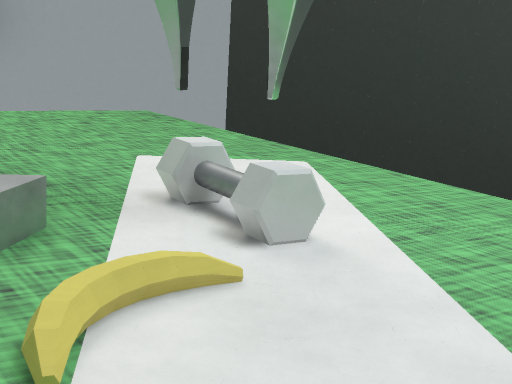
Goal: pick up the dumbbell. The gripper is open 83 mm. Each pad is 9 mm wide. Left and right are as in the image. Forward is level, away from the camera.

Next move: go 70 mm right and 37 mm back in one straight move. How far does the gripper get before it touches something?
All the way
